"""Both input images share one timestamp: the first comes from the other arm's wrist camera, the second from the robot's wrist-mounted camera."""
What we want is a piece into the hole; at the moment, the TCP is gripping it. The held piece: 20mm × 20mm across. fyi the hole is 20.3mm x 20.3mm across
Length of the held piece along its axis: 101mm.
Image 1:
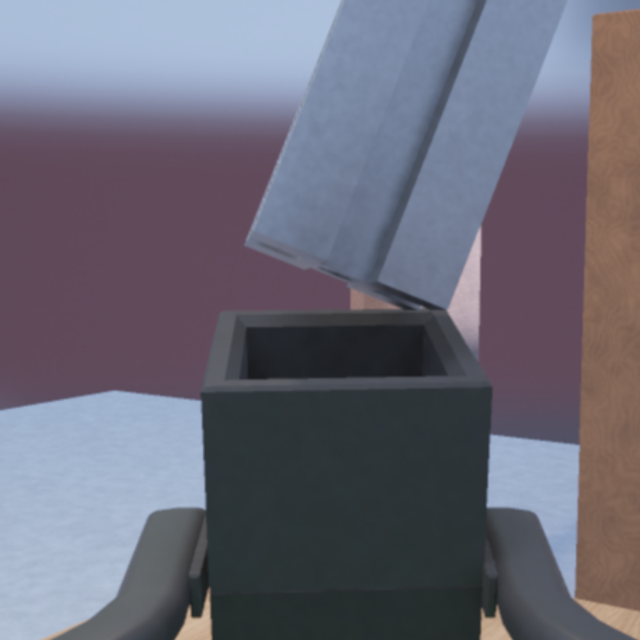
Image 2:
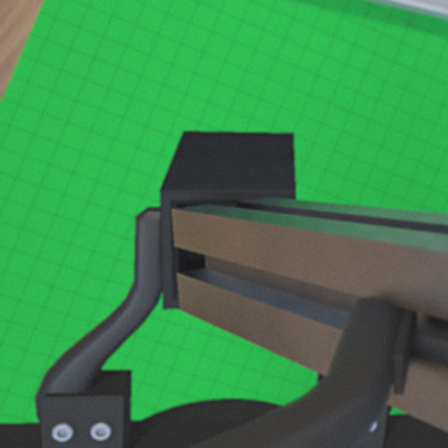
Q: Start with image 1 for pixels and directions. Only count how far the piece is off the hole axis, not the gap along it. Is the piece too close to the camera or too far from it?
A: Too far

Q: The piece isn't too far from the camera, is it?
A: Yes, it is.

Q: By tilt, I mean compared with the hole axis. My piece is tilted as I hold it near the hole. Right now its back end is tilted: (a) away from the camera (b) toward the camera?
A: a

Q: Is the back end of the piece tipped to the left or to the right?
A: right

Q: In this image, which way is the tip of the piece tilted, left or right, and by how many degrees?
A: Left, 21 degrees

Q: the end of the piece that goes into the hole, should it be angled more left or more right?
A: right
